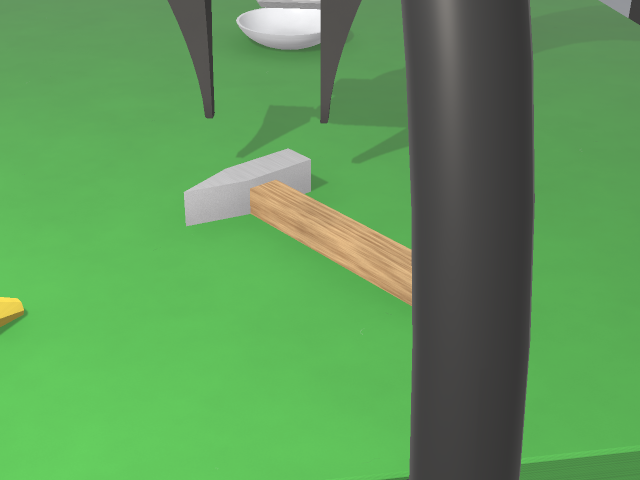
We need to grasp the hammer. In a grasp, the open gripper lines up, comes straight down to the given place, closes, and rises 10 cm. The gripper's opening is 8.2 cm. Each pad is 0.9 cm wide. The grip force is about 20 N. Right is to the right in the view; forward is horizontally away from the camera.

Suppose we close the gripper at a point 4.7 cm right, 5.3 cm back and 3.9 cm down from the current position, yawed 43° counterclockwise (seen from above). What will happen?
A finger hits the hammer on the way in.
